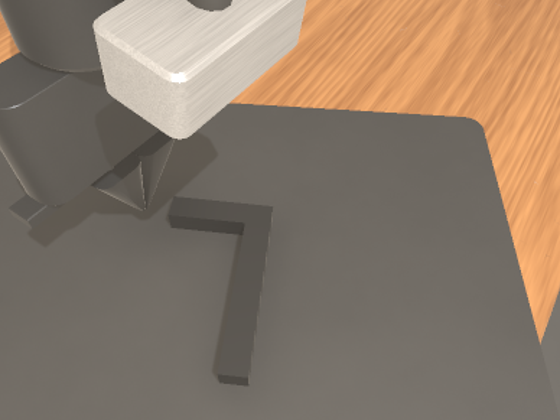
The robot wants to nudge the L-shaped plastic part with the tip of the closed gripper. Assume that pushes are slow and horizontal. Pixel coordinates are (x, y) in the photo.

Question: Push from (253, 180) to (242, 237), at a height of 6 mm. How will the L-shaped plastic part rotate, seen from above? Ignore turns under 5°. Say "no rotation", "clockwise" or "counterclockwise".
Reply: no rotation
